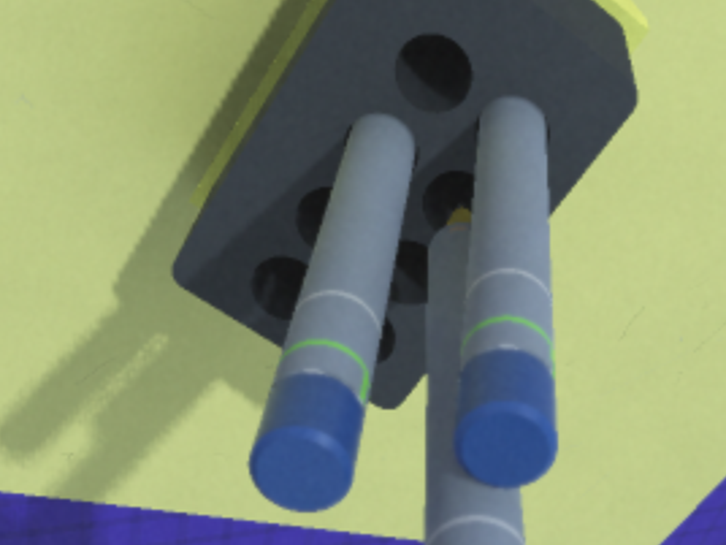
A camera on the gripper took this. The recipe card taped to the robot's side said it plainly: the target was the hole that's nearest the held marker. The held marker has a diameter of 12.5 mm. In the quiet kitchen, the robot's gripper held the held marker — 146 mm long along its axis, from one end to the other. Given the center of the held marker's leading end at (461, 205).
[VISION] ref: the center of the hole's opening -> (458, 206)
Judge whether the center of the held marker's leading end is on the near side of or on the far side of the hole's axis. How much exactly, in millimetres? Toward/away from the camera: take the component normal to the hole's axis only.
Near side, 1.6 mm
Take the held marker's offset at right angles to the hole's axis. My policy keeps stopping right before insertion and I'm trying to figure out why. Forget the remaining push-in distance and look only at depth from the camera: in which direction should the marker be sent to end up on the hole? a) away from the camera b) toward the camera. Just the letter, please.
a
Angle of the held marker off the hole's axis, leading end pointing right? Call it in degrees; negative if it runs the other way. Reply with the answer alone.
-3
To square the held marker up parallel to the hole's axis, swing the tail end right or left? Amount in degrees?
Left, 3°
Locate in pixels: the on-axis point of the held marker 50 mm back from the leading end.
(466, 328)
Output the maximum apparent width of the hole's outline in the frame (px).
73 px
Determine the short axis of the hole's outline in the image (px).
68 px
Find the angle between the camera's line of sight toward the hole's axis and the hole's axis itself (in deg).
22°
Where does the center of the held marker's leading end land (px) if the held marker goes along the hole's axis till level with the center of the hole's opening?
(462, 198)
